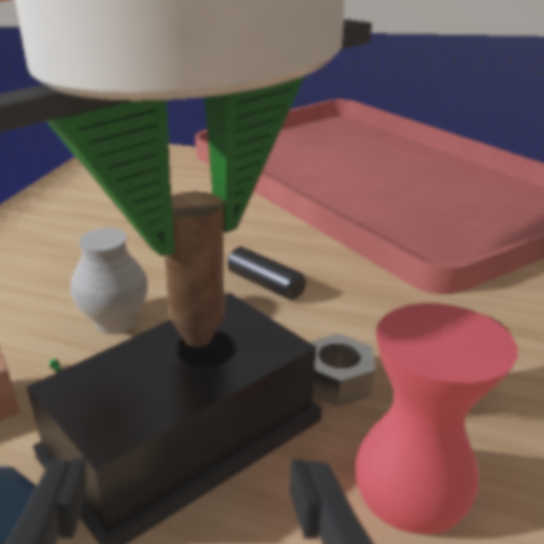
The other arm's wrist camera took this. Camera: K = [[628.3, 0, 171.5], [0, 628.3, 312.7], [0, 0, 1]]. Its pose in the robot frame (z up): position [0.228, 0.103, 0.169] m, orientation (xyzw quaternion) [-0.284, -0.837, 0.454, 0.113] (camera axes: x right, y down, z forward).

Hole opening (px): (206, 347)
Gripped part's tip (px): (197, 338)
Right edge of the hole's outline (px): (234, 346)
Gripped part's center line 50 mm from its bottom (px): (191, 209)
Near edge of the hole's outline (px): (207, 365)
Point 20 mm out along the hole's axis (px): (204, 299)
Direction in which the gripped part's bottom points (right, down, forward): [0.06, 0.82, 0.57]
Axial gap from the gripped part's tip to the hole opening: 1.3 mm
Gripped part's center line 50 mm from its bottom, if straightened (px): (190, 208)
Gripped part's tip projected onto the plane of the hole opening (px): (198, 341)

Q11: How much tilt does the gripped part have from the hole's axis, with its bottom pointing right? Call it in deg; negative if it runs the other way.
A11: 0

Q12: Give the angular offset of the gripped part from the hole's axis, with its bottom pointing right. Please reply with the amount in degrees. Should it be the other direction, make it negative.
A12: 0

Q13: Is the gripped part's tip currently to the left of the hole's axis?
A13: Yes

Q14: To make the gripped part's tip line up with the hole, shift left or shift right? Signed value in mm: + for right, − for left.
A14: 2.8

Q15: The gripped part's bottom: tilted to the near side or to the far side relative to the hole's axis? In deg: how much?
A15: 0°

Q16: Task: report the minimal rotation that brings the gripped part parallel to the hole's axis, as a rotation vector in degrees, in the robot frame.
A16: [1, 0, 0]

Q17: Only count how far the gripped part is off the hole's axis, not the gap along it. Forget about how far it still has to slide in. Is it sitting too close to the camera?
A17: No

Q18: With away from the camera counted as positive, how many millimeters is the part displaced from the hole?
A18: 3.6 mm

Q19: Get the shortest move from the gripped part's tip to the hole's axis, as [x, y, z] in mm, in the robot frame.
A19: [-0.1, 4.6, 0.0]
